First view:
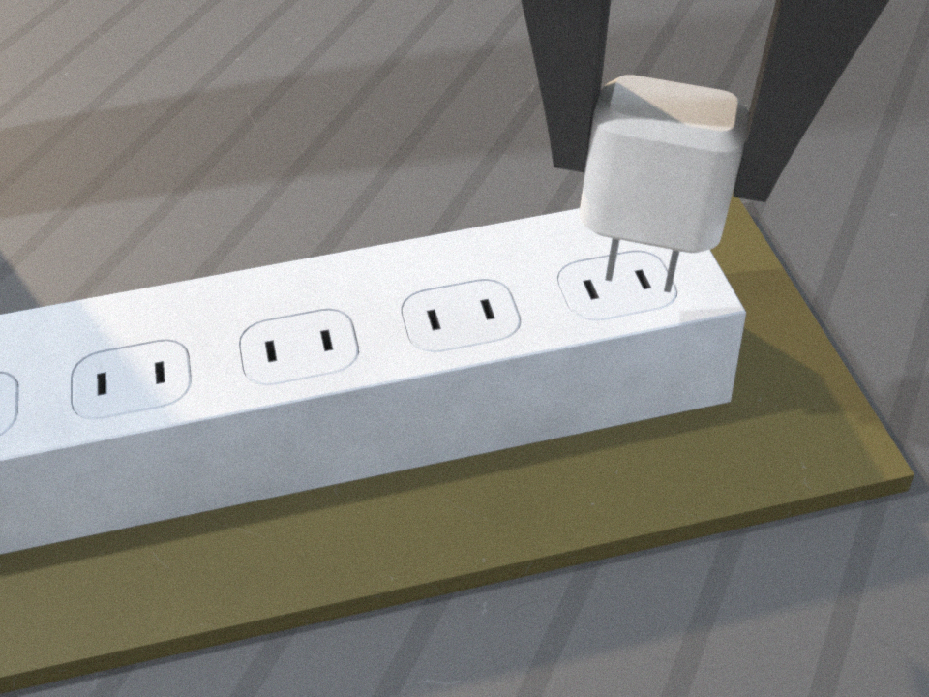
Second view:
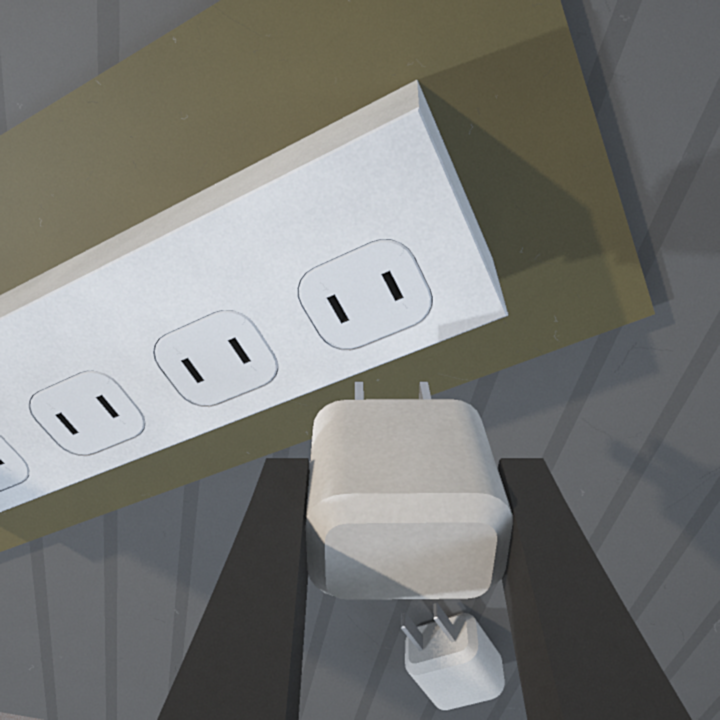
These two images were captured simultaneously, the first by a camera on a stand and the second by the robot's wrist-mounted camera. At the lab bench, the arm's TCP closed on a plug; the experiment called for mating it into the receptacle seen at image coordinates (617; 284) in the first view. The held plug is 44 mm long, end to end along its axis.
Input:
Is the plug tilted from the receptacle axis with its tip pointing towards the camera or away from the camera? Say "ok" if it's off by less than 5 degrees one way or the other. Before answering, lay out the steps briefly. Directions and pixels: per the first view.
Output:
Tip at [639, 278]
30 mm back along its center line: [662, 163]
If it were straight, that would be at [648, 166]
The difference has a component of 4.2 px away from the camera
At about 3.07 px/mm, that's 4.2 / 3.07 = 1.4 mm
Its tail end leans asin(1.4 / 30) = 3° that way, so its tip points towards the camera
Answer: ok
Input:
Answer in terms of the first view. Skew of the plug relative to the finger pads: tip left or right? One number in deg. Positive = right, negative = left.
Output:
-1
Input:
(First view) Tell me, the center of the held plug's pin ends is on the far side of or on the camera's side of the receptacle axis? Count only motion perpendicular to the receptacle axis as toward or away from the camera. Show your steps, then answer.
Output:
The first view: tip at [639, 278], receptacle at [617, 284]
The second view: tip at [390, 394], receptacle at [364, 297]
Let g be the gap along the axis, d the offset away from the first view's camera, and s the offset to the right in the first view
s ≈ 4.8 mm
In the first view it looks 1.5 mm out along the axis: 0.74 g + 0.68 d - 0.01 s = 1.5
In the second view it looks 18.4 mm out along the axis: 0.45 g - 0.88 d - 0.18 s = 18.4
Solving: g = 15.1 mm, d = -14.2 mm
Answer: camera's side
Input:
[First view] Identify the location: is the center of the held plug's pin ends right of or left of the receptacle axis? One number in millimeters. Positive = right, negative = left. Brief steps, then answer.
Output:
Tip at [639, 278], receptacle at [617, 284]
Gap along the axis ≈ 15.2 mm
Pushed straight in, it lands at [634, 328]
Its miss has a component of 21.2 px right
Scale that way ≈ 4.4 px/mm
Offset = 21.2 / 4.4 = 4.8 mm
Answer: 4.8
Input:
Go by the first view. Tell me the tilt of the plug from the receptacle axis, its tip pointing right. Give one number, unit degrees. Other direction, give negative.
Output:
-5
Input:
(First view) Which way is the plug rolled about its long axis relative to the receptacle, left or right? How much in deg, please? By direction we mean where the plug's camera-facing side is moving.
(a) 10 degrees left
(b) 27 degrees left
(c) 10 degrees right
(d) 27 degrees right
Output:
b
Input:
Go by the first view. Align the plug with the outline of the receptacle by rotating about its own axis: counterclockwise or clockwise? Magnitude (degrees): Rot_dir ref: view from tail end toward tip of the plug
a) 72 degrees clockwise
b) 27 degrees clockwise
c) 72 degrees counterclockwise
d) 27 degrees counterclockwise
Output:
d
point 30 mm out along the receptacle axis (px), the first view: [623, 182]
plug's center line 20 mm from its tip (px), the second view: [397, 455]
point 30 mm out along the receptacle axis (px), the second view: [354, 376]
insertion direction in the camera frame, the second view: [0.06, -0.53, 0.85]
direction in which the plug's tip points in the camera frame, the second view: [-0.02, -0.48, 0.88]
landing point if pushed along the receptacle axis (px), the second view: [392, 354]
